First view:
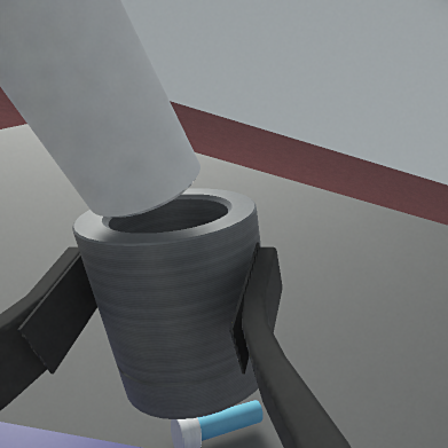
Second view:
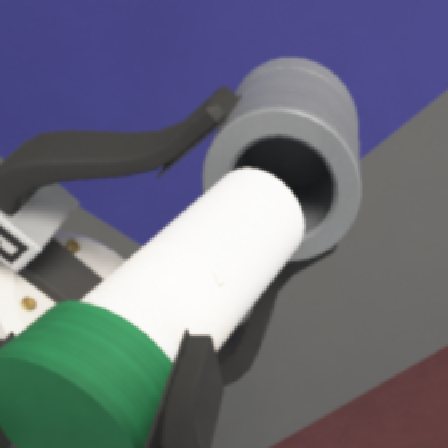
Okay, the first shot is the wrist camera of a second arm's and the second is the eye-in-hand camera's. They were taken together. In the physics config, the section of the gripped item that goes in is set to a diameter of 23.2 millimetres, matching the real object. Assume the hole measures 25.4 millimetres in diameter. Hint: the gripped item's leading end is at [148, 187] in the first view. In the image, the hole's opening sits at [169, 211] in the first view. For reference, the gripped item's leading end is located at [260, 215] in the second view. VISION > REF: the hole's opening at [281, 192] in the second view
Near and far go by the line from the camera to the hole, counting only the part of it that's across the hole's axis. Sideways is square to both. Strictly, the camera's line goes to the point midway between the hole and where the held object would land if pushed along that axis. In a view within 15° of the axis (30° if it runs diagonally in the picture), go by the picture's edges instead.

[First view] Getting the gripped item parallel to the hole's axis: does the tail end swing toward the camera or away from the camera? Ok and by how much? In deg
away, 9°
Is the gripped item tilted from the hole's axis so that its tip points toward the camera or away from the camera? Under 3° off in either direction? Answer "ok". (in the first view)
away
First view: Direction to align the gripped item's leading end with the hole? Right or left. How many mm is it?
right, 3.2 mm
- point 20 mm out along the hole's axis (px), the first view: [150, 118]
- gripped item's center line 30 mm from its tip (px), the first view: [53, 28]
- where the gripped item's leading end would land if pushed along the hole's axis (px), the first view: [155, 219]
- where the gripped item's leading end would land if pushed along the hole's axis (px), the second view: [263, 202]
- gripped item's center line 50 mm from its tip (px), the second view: [142, 338]
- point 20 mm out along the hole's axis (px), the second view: [274, 231]
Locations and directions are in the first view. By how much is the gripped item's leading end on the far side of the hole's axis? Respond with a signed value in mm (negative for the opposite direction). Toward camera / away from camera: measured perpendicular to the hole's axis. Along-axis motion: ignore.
-4.5
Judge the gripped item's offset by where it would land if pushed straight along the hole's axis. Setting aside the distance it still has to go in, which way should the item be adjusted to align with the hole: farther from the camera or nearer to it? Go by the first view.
Farther
